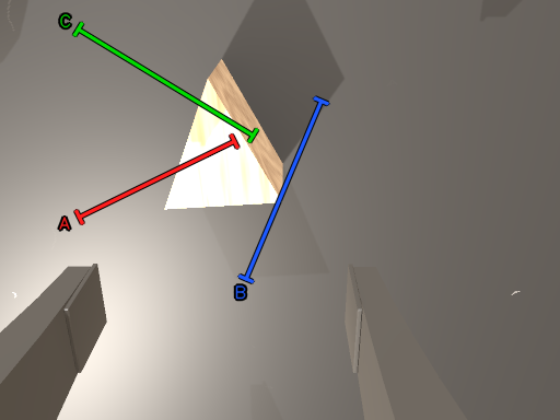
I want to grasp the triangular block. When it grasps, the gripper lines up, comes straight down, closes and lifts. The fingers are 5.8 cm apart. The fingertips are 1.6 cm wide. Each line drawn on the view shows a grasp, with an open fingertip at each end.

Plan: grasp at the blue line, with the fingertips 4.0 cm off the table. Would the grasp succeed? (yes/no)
no
